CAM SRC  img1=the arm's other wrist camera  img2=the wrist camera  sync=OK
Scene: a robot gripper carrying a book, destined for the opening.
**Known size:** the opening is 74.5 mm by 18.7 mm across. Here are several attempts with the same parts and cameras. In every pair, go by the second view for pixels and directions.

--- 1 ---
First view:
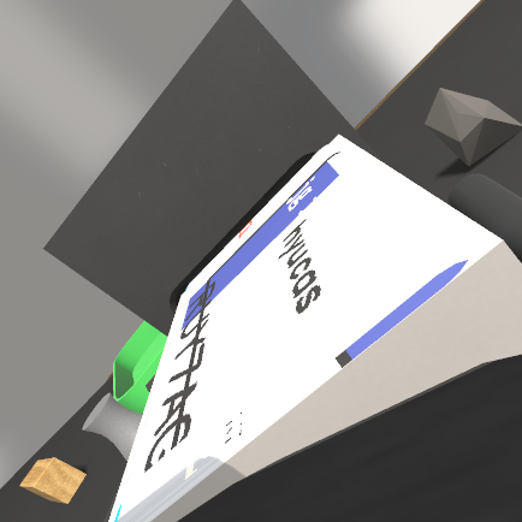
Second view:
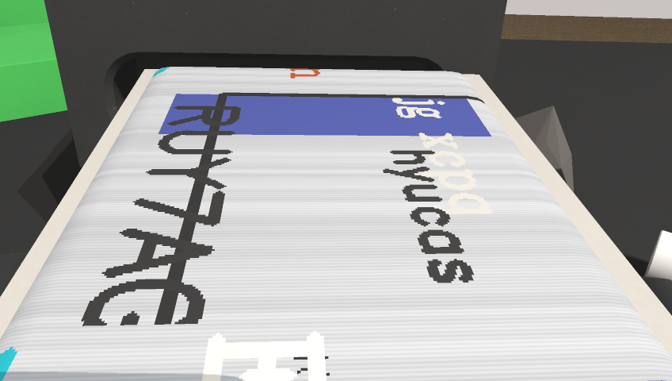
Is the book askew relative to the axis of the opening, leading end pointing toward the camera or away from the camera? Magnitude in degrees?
toward, 2°
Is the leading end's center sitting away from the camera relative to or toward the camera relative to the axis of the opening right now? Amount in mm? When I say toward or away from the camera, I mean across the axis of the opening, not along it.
toward, 1 mm
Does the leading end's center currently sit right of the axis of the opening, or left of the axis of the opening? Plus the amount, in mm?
right, 7 mm
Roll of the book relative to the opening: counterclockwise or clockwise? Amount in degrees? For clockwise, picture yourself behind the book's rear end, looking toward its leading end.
0°
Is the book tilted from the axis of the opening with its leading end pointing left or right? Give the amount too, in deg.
left, 1°
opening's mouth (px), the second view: (280, 102)
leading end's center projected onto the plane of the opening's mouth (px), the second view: (312, 100)
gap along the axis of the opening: 3 mm

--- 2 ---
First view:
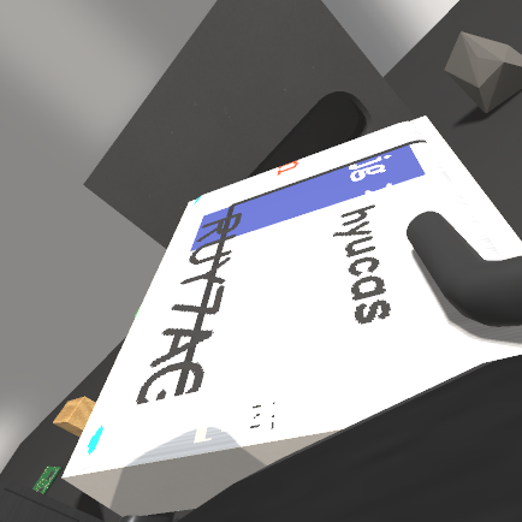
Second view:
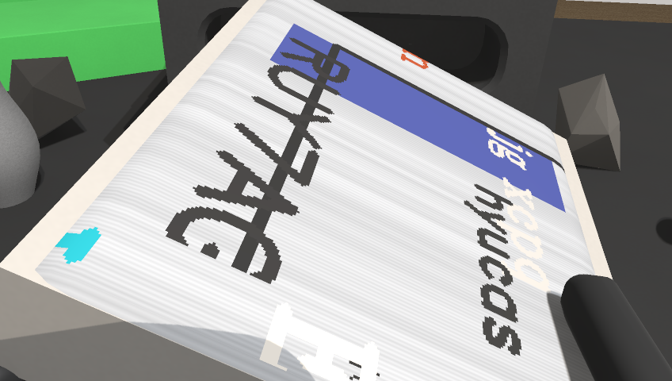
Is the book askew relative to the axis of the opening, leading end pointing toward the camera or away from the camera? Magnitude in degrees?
toward, 3°
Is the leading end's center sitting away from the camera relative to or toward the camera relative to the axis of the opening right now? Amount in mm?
away, 2 mm
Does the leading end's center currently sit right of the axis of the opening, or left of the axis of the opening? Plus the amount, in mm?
right, 11 mm
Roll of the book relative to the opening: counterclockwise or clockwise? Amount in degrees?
clockwise, 24°
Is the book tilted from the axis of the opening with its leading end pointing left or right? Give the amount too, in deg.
right, 8°
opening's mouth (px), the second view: (351, 56)
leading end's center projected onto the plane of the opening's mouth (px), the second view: (396, 59)
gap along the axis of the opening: 22 mm
